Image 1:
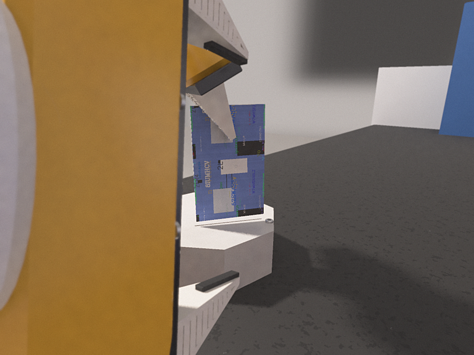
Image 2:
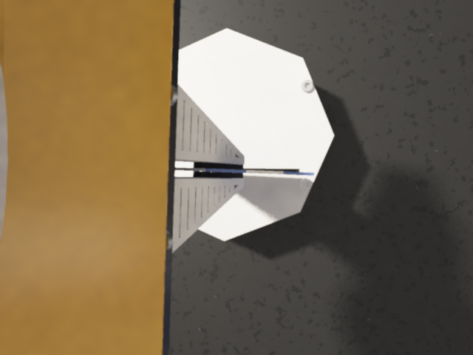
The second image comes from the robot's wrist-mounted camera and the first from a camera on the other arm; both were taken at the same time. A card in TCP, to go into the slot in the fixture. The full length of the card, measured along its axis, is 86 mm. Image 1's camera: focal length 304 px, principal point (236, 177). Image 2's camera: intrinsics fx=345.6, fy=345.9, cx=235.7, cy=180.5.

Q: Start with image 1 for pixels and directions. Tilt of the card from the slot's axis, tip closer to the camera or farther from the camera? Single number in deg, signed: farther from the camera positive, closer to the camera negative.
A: 0
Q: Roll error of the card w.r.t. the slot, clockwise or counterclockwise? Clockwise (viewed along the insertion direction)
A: clockwise
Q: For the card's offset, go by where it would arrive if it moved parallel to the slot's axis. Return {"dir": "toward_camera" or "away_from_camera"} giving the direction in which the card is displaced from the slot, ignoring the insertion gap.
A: {"dir": "toward_camera"}
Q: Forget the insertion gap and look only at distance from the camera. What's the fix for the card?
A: Move it away from the camera.
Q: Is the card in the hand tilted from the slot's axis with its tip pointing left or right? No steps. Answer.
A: right
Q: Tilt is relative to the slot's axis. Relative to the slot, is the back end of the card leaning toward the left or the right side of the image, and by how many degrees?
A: Toward the left side, 2 degrees
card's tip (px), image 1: (230, 217)
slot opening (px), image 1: (229, 222)
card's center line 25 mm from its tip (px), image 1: (230, 187)
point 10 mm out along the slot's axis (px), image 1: (229, 210)
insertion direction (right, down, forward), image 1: [-0.01, 0.96, 0.28]
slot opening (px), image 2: (250, 169)
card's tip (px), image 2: (250, 172)
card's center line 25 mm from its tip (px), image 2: (245, 172)
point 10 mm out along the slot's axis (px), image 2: (248, 169)
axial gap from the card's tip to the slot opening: 0.43 cm
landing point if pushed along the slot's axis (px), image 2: (251, 172)
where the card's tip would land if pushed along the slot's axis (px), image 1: (230, 222)
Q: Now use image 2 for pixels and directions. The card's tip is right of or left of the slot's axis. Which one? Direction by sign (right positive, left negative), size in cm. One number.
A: 0.07
